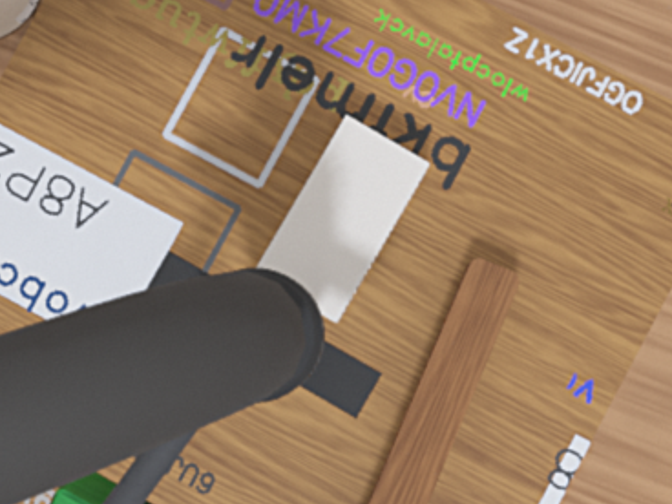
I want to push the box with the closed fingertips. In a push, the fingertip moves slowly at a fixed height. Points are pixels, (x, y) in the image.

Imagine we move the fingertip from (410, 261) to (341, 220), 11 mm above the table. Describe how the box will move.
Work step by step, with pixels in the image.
In the image, it goes mostly left.
The center of mass is at (342, 221).
The push's line passes through the center of mass.
Pushing left, through the center of mass, slides it with almost no turn.
Answer: It slides along with almost no turn.
